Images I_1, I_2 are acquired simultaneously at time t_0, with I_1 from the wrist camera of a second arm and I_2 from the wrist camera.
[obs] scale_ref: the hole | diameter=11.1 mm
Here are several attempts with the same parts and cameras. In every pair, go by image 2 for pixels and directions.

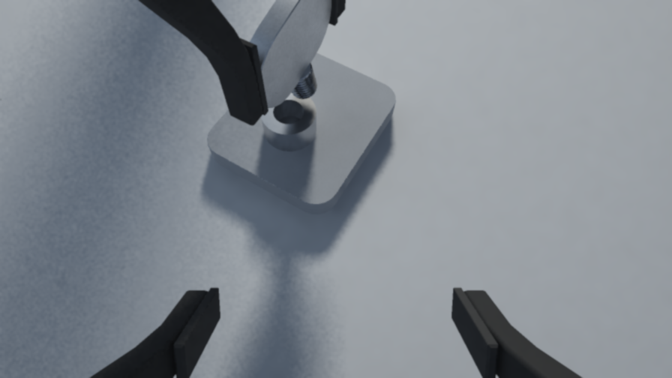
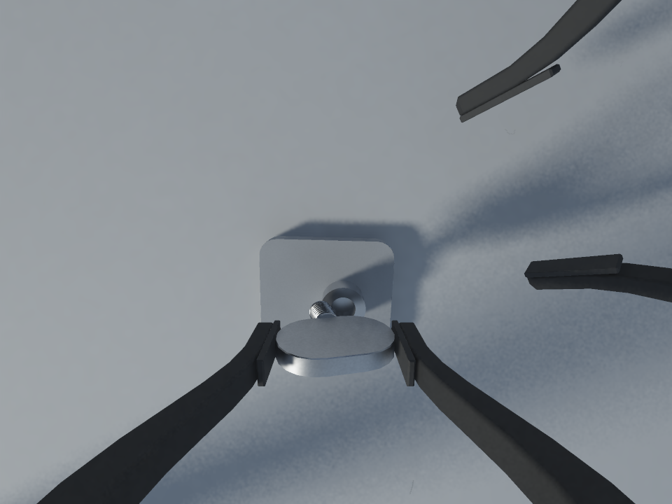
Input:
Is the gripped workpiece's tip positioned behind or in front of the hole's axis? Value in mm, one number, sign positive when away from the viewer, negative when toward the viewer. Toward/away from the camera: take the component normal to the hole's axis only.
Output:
-0.2
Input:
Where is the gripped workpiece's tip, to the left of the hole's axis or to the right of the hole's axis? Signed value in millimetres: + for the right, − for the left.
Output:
-10.0
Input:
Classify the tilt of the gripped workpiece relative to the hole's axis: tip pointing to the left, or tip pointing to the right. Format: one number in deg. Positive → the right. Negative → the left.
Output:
-15
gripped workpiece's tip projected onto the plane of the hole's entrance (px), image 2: (320, 307)

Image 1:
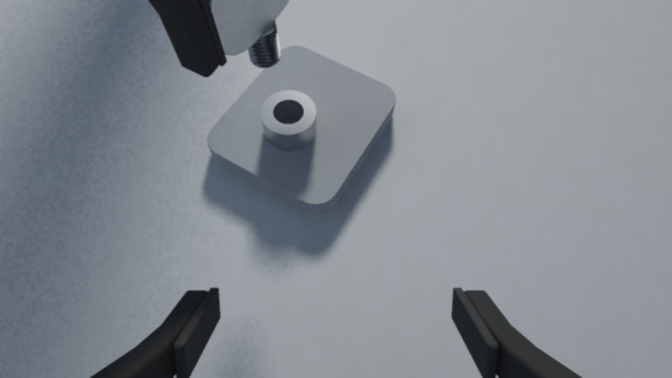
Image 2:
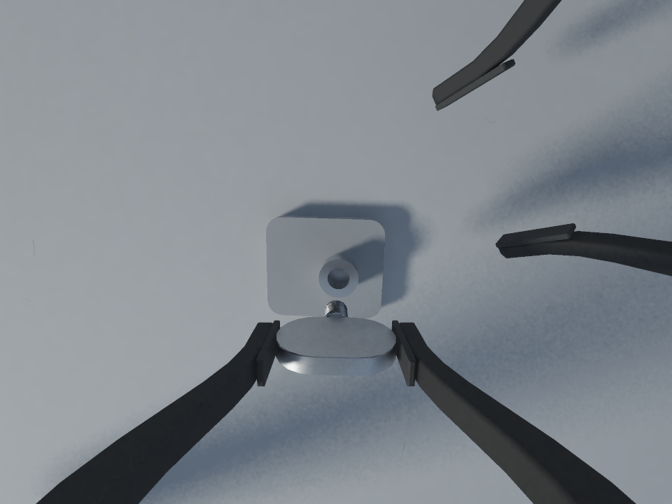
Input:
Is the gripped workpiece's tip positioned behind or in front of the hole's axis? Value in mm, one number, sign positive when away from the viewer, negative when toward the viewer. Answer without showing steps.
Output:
7.1
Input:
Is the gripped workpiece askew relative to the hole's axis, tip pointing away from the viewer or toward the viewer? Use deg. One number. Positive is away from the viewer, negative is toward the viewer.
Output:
0
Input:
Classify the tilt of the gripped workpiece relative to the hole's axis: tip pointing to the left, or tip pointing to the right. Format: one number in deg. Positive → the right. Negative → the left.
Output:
-2
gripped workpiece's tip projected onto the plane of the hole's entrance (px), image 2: (338, 292)

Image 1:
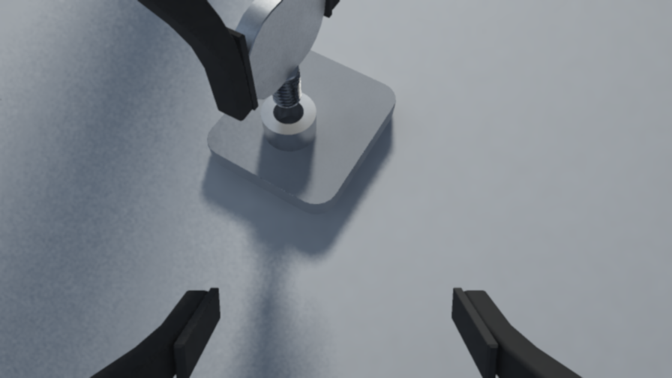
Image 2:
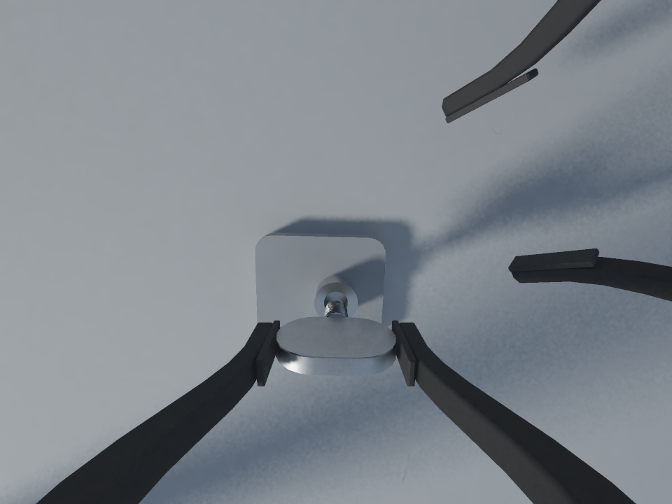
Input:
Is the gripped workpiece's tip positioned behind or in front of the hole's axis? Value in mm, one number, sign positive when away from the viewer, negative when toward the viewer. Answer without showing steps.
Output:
0.0
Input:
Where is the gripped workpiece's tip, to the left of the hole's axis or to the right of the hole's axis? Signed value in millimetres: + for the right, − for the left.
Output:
0.0
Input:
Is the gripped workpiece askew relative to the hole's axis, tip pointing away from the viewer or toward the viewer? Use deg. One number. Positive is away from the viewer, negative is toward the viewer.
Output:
0
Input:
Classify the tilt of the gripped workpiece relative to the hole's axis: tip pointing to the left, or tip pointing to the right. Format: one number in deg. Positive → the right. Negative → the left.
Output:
0
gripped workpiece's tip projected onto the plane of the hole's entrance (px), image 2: (336, 303)

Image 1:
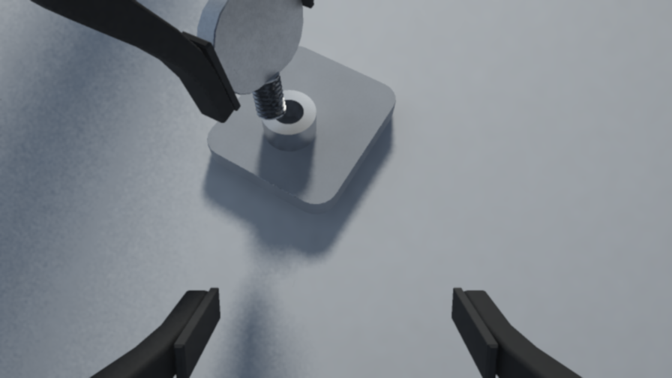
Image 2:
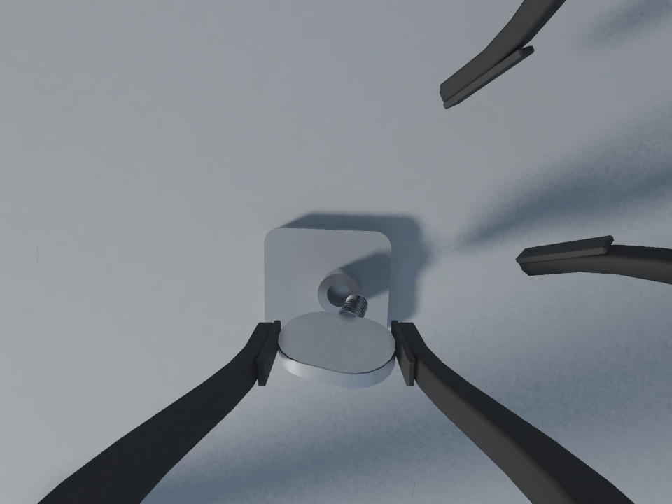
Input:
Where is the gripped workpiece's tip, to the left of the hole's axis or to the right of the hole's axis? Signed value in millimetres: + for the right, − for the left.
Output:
8.7
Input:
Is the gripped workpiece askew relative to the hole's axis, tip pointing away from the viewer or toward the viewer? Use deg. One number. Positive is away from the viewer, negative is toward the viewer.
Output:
-16
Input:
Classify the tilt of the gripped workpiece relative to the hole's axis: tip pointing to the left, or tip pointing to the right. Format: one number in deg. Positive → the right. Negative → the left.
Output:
10
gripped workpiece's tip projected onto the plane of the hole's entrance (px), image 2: (358, 296)
